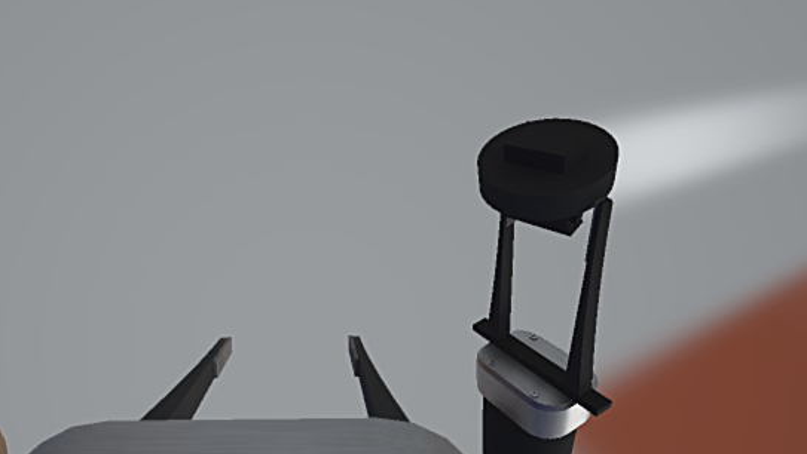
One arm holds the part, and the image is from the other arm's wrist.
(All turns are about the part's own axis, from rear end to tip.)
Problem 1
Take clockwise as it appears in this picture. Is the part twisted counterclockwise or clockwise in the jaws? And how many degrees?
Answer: Counterclockwise, 13°

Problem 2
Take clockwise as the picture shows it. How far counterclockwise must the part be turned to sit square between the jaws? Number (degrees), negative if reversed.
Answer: -13

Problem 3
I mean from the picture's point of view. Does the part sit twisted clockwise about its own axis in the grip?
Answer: No

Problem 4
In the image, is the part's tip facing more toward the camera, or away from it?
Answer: Toward

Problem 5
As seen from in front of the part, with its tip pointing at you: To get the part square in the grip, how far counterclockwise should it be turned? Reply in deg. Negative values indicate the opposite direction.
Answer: -13
